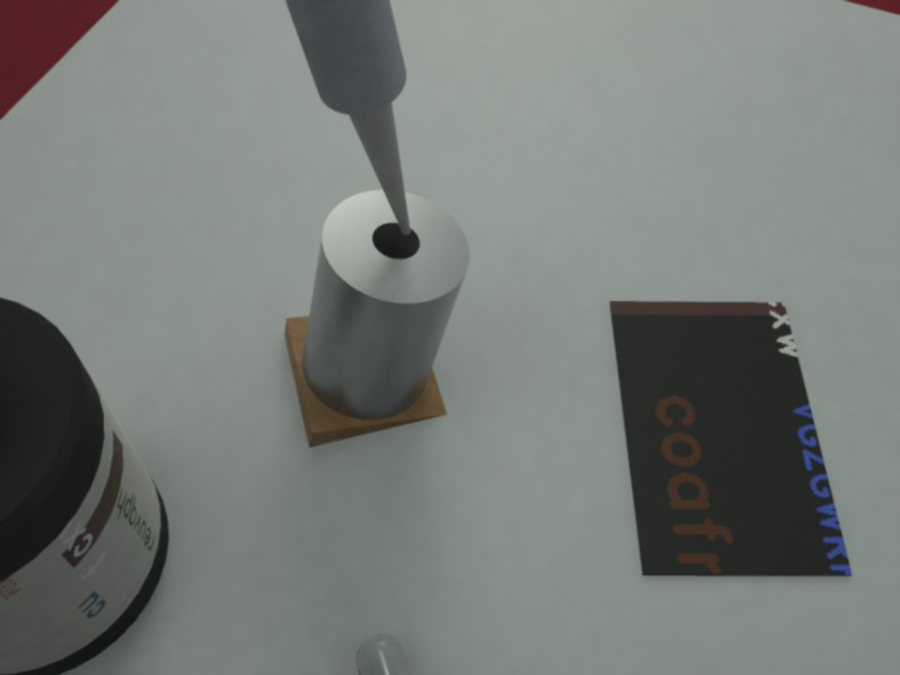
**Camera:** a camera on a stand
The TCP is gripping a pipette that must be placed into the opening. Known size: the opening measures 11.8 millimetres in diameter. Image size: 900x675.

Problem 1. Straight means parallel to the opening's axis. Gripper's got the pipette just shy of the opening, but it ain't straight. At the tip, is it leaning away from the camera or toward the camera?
Away

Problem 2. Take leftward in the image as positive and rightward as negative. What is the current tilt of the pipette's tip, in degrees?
-18°

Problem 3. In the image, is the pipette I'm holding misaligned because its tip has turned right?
Yes

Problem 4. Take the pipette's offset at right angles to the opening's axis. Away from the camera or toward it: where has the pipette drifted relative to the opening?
Away from it

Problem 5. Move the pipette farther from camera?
No
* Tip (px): (406,231)
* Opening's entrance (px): (396,240)
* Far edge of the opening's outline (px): (400,223)
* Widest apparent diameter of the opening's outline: 49 px
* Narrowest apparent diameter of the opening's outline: 36 px
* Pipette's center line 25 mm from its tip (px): (387,166)
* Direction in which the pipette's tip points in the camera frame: [0.13, 0.48, 0.87]
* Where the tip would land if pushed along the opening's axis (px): (406,233)
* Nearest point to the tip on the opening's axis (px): (396,239)
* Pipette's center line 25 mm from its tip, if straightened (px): (426,157)
